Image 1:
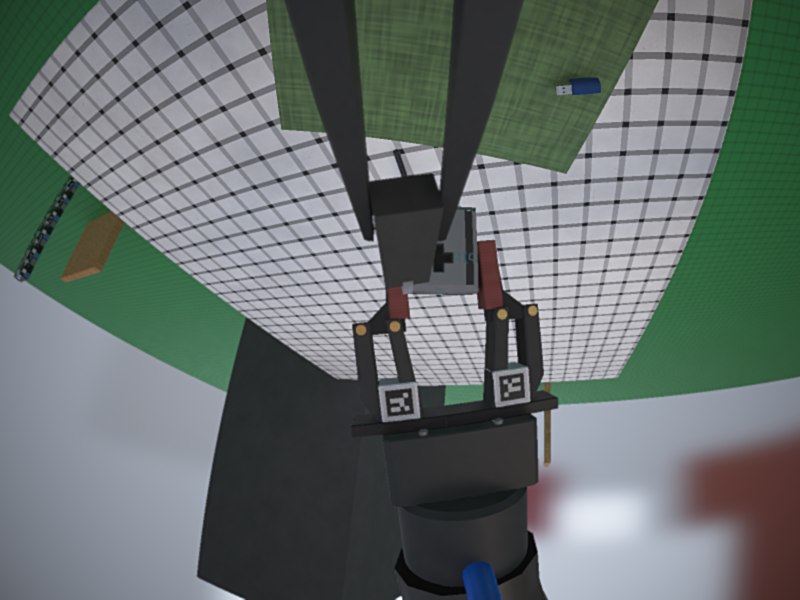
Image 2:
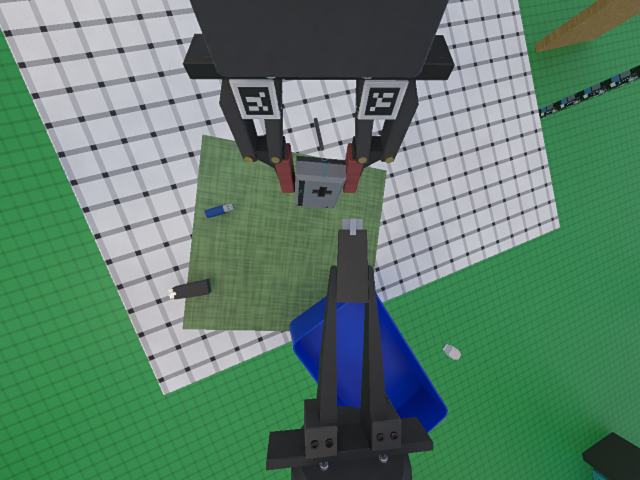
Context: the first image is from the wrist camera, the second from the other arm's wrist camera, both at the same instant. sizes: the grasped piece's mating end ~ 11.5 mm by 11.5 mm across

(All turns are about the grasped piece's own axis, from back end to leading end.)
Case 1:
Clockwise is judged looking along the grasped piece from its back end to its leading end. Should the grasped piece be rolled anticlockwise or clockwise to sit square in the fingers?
clockwise

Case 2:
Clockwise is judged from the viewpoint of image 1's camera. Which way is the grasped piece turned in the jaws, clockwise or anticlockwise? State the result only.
anticlockwise

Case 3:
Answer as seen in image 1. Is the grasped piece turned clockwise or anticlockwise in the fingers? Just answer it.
anticlockwise

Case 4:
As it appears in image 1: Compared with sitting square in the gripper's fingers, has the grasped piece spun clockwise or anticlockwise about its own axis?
anticlockwise
